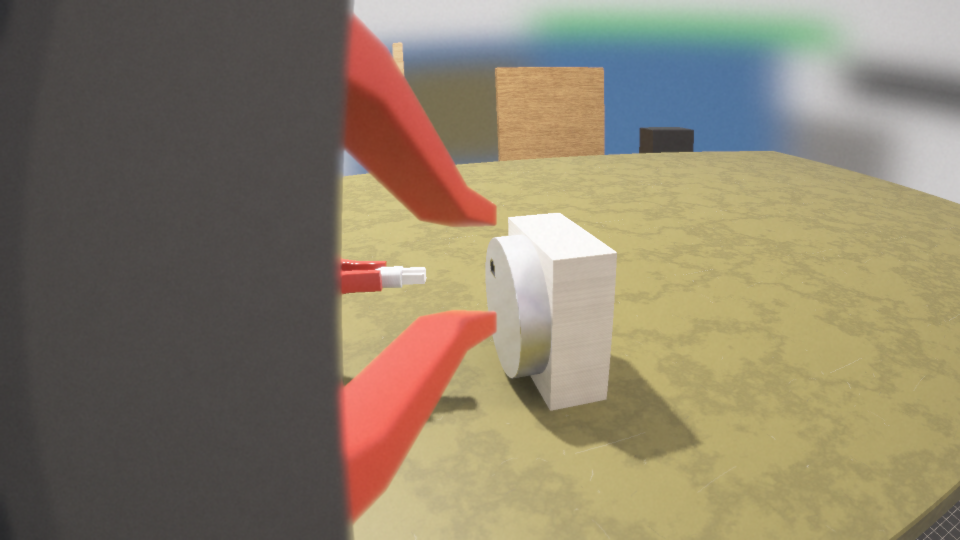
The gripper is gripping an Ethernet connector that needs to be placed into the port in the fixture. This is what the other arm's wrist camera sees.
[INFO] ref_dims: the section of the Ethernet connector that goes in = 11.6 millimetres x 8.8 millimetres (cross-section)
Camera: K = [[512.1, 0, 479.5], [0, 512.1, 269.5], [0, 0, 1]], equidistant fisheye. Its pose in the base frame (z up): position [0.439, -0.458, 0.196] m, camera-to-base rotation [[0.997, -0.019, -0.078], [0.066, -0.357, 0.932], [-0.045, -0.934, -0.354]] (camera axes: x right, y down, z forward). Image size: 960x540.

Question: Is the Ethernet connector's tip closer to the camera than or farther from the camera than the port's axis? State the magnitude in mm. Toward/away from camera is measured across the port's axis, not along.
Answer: Hard to tell from this view: probably between 9.0 mm closer and 5.0 mm farther. A closer look or another angle would help.
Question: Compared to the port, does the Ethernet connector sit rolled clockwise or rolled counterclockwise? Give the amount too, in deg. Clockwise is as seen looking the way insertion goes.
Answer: counterclockwise, 4.3°
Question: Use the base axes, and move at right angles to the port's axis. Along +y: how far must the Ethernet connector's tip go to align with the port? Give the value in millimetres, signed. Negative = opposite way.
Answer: 3.3
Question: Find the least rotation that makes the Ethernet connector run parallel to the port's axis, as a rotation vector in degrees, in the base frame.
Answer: [0, -1, 11]
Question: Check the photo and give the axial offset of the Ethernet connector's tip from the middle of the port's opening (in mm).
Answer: 46.1 mm
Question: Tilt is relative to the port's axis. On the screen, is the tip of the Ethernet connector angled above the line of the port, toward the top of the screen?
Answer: No
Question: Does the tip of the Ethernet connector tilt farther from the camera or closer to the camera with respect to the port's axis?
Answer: closer
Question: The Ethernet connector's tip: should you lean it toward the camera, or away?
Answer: away
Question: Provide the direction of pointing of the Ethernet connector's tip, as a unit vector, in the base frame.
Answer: [1.00, 0.08, -0.02]
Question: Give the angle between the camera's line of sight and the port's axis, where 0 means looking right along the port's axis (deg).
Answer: 78.3°
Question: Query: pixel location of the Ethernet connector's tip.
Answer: (425, 276)
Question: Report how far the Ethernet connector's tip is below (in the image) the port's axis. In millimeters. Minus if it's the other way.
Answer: 0.0
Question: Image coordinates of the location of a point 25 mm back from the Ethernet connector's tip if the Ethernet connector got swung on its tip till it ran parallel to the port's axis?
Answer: (387, 280)
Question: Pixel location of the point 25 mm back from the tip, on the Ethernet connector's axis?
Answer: (387, 277)
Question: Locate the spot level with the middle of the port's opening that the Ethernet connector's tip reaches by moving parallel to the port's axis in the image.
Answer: (493, 268)
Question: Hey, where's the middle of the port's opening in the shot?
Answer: (492, 268)
